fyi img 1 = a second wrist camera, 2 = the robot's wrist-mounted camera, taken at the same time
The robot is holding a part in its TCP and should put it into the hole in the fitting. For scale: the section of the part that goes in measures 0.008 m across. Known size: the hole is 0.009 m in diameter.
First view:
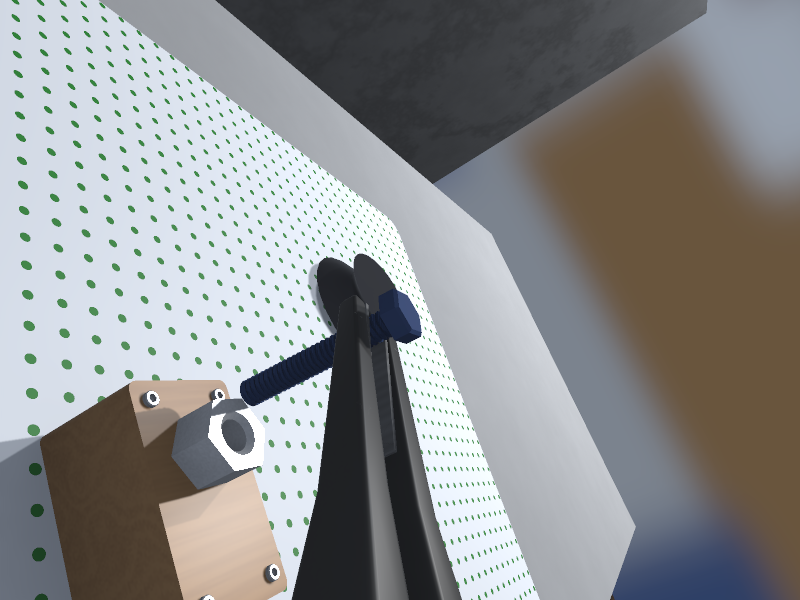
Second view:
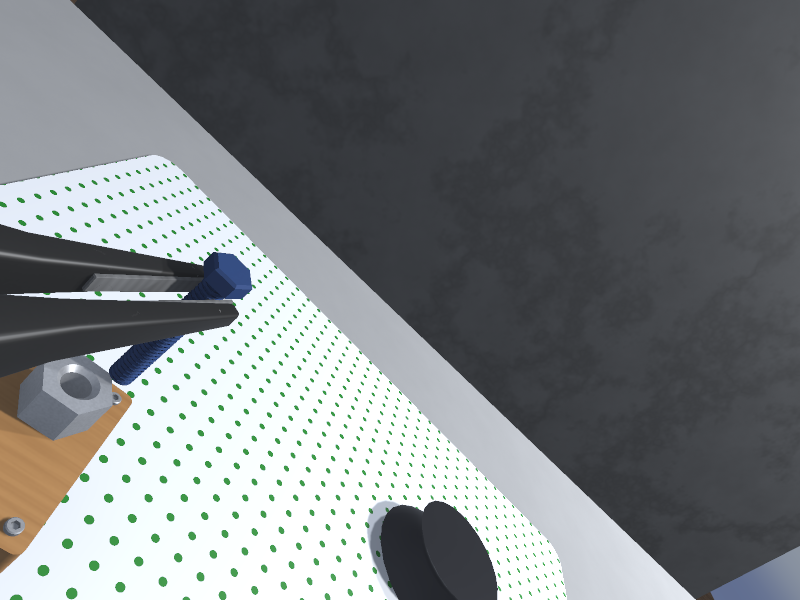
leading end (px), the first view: (248, 393)
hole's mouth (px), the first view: (238, 432)
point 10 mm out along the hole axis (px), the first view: (266, 417)
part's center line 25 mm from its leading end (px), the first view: (320, 357)
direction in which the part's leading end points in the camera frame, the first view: [-0.85, 0.44, 0.30]
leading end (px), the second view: (120, 375)
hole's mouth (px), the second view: (79, 382)
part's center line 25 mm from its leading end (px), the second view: (171, 328)
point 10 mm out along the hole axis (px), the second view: (99, 361)
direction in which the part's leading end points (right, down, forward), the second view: [-0.74, 0.59, 0.32]
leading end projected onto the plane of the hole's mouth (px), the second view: (118, 377)
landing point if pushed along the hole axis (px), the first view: (245, 395)
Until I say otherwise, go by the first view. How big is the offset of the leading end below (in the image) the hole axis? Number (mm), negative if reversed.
-8.0
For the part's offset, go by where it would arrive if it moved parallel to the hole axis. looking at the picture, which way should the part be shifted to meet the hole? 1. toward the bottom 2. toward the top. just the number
1
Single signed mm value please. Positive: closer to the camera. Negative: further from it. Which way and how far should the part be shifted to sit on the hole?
9.9
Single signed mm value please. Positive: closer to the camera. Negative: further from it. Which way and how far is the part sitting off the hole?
-9.9
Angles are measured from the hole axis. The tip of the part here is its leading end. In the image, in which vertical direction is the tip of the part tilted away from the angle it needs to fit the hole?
Up
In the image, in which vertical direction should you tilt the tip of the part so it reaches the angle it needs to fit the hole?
Down
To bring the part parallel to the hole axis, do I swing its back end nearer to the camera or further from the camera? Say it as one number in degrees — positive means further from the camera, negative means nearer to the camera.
-1
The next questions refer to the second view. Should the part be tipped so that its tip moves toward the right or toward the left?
Its tip should move toward the right.
